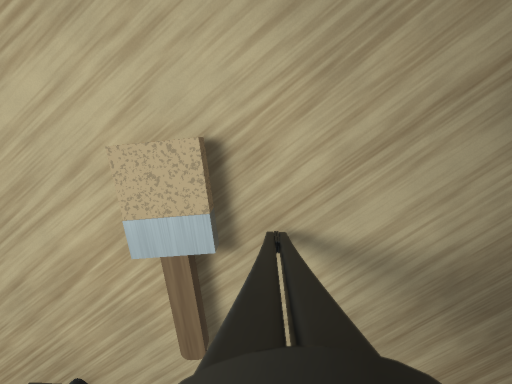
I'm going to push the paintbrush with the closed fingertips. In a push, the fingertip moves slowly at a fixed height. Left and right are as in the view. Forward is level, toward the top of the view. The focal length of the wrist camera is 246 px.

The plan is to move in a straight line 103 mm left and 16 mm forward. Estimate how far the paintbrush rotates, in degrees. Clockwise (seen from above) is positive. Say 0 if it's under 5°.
-40

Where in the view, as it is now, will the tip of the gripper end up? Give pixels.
(112, 210)

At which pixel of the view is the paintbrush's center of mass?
(174, 238)

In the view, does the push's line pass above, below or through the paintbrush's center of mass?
Above it

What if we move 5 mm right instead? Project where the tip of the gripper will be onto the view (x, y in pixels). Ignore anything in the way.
(284, 236)
